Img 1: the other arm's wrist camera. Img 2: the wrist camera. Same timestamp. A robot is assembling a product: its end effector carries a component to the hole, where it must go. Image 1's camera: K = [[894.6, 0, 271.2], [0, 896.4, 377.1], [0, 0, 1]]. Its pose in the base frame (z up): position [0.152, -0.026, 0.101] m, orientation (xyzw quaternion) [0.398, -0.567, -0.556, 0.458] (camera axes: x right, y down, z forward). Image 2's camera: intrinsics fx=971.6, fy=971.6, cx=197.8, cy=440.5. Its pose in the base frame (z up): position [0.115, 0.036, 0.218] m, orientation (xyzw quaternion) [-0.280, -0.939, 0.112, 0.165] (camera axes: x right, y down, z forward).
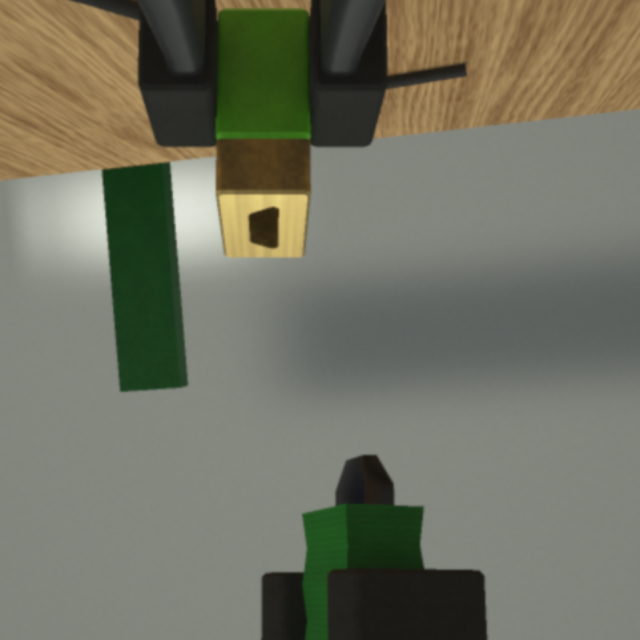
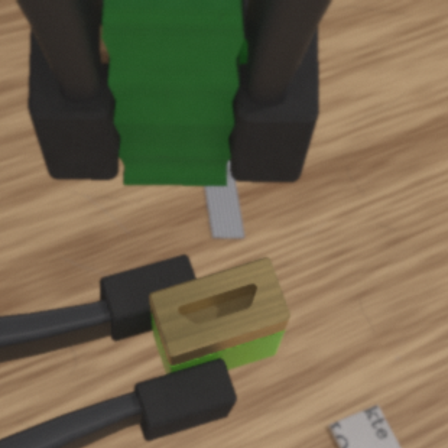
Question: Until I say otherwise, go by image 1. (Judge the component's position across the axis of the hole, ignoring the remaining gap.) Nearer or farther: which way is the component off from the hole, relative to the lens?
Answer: Nearer
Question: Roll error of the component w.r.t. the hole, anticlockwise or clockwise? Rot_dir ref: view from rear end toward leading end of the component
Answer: clockwise
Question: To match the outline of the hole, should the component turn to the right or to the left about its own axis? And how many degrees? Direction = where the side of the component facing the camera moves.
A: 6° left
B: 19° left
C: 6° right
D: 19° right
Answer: B
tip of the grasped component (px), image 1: (359, 458)
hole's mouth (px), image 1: (263, 228)
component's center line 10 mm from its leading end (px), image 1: (361, 550)
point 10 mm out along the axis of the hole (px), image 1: (263, 307)
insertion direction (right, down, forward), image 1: [0.00, -0.97, 0.23]
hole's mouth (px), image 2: (219, 305)
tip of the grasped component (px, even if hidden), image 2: (175, 171)
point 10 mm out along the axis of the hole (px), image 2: (222, 285)
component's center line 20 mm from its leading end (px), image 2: (174, 91)
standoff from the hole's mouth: 28.6 mm
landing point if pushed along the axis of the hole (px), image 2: (177, 249)
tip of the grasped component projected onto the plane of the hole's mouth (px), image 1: (353, 217)
